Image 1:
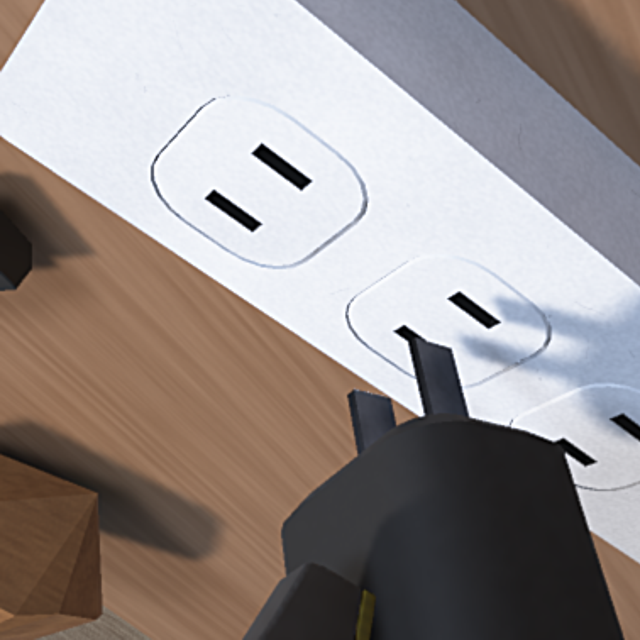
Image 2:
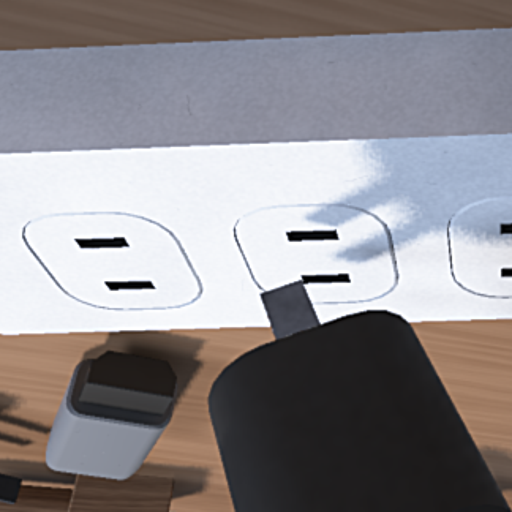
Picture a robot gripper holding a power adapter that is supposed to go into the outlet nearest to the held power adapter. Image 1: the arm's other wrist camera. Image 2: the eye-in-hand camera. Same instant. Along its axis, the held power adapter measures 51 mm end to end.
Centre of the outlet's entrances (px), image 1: (445, 326)
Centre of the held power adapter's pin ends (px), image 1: (398, 369)
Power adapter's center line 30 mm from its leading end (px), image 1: (447, 591)
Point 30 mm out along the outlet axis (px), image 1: (376, 521)
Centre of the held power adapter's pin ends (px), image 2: (288, 318)
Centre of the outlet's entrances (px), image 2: (319, 258)
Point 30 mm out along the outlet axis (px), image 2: (300, 451)
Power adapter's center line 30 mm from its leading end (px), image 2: (351, 481)
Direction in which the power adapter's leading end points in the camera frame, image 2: [-0.40, -0.51, 0.76]
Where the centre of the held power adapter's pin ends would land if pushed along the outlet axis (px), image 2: (294, 262)
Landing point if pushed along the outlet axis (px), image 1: (420, 313)
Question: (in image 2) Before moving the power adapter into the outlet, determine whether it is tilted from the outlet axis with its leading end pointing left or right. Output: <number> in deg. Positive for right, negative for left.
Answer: -20
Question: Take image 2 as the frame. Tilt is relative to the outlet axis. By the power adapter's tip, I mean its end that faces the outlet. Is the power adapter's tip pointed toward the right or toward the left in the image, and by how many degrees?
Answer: Toward the left, 20°
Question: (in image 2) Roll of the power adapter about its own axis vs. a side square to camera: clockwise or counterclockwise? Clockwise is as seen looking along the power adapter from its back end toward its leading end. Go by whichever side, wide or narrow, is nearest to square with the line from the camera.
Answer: Clockwise
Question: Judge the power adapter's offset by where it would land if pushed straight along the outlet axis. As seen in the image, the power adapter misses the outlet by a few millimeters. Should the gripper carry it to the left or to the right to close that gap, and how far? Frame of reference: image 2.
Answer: To the right, 3.7 mm
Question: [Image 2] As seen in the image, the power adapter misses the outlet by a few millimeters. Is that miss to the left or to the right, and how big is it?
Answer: To the left, 3.7 mm
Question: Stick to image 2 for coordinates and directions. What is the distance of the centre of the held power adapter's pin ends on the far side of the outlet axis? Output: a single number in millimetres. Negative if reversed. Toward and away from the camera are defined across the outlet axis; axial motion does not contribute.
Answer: 1.8
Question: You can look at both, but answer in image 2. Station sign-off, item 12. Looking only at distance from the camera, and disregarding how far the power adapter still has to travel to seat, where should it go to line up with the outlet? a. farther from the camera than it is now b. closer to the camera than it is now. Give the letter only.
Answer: b
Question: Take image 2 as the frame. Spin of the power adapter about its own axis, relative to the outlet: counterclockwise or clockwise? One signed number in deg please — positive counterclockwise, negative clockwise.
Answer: -3
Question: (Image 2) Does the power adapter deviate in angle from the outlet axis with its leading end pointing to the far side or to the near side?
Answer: Far side
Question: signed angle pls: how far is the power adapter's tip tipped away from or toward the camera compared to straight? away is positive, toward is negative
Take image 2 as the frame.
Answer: +20°
